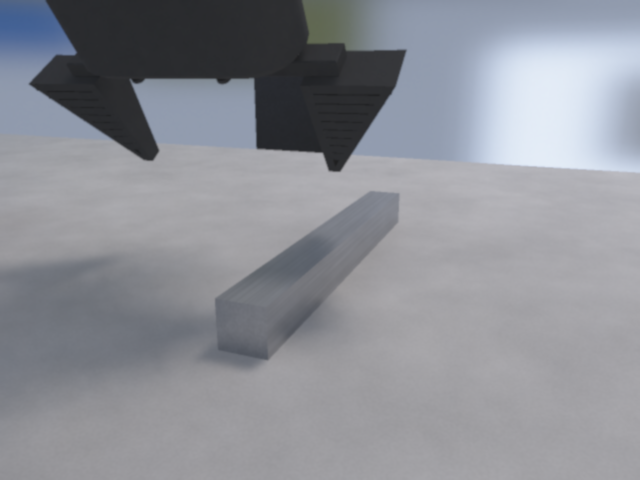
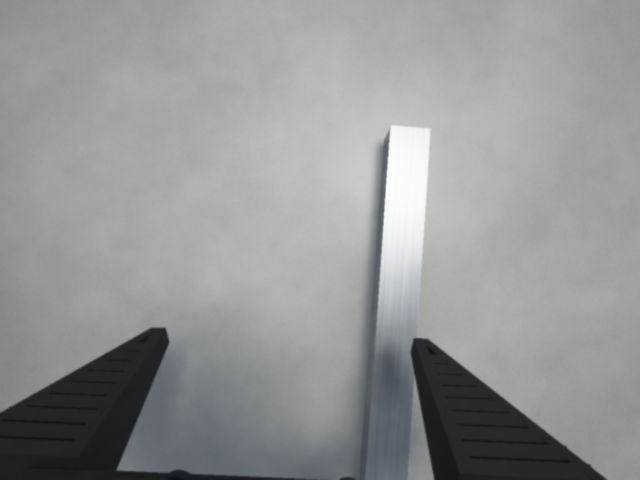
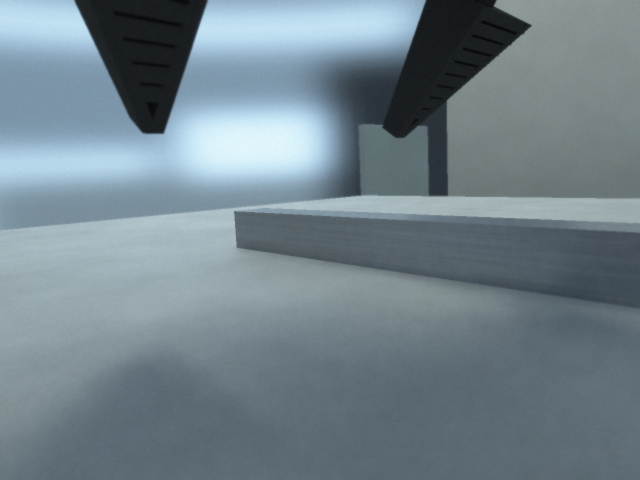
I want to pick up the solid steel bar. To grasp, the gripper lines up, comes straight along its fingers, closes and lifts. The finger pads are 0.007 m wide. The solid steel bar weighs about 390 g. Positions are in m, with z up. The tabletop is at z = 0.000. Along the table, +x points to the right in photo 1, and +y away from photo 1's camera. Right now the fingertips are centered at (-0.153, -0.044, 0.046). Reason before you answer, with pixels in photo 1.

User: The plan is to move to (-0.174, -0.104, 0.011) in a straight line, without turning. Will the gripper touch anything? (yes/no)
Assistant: Path of the gripper's tip: (238, 160) to (159, 286)
Height above the table: 0.046 m to 0.011 m
After 0.055 m, a finger hits the solid steel bar at (293, 273).
Answer: yes
